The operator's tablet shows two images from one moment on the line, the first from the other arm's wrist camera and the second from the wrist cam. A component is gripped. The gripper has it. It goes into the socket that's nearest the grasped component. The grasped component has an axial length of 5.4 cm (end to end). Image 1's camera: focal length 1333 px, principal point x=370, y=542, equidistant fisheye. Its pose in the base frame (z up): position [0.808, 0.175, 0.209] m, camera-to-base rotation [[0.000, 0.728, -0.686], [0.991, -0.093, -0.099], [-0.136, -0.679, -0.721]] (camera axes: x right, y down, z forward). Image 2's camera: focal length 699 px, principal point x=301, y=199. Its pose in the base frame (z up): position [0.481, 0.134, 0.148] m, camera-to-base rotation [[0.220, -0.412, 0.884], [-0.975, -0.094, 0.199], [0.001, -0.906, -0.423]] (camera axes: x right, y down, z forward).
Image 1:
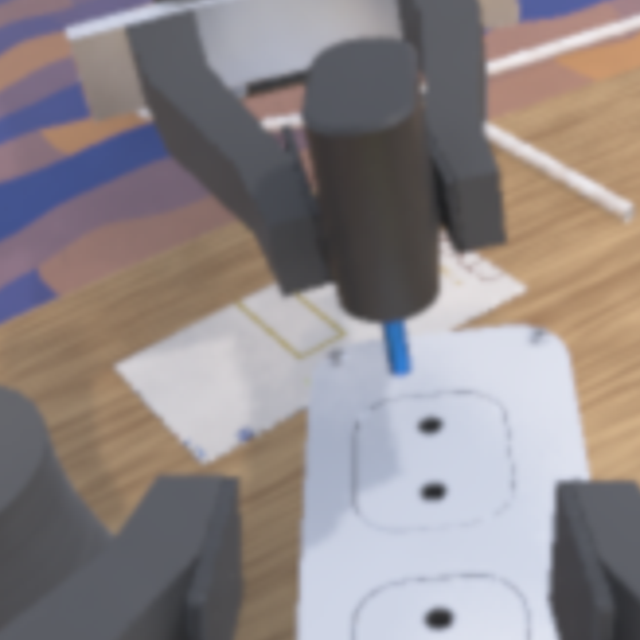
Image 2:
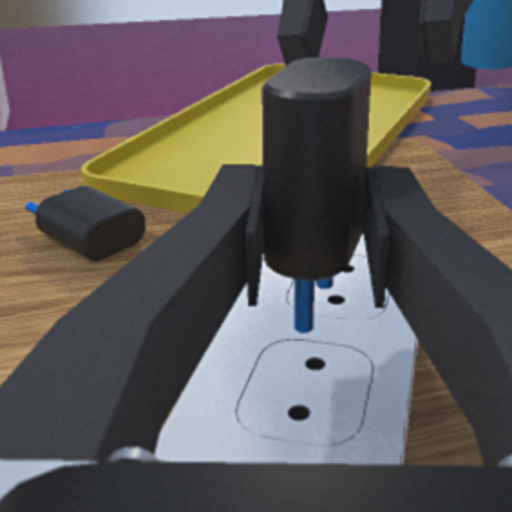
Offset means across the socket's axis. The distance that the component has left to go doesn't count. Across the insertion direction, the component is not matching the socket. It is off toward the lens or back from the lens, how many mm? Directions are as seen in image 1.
Back from the lens, 4 mm.
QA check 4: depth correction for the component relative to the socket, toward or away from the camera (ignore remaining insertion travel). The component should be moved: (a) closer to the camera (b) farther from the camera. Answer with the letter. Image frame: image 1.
a
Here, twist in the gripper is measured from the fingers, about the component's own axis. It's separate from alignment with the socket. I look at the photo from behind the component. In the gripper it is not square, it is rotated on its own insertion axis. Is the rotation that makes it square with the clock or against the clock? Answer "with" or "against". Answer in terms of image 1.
against
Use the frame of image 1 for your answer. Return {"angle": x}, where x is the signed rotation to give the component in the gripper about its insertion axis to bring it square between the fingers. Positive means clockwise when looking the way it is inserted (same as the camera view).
{"angle": -15}
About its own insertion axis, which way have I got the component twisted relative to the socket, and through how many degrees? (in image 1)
Clockwise, through 3 degrees.
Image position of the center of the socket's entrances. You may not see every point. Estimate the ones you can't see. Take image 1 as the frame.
x=431, y=457
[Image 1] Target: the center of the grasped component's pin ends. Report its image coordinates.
x=402, y=337
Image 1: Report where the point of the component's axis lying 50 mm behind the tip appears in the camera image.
x=363, y=102
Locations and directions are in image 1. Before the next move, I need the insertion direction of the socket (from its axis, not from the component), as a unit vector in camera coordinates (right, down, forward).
[0.14, 0.68, 0.72]
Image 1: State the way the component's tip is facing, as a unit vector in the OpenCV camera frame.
[0.14, 0.66, 0.74]
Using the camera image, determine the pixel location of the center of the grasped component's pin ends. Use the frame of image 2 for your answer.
x=314, y=306
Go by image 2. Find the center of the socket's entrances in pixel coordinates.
x=307, y=387
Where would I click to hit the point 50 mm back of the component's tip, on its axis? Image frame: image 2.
x=319, y=95
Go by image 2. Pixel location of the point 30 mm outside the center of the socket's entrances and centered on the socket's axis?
x=308, y=285
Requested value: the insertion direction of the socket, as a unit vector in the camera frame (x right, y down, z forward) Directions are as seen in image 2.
[0.00, 0.91, 0.42]
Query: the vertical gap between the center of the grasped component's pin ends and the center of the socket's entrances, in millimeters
27 mm
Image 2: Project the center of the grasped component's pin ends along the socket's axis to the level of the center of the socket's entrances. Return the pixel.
x=313, y=399
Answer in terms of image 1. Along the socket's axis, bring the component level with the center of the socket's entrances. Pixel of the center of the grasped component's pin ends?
x=418, y=445
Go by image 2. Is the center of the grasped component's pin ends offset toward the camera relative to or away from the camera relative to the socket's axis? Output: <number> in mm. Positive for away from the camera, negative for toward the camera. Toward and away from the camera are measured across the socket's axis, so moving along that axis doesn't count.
-4
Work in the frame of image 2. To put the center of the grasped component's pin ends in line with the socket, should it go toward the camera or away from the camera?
away
